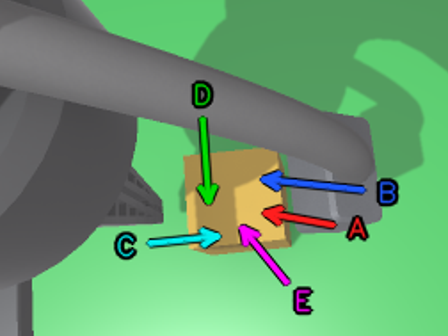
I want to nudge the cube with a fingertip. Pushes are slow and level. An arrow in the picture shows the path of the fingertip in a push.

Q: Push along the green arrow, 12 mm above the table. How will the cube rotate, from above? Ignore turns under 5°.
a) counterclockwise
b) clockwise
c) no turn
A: a
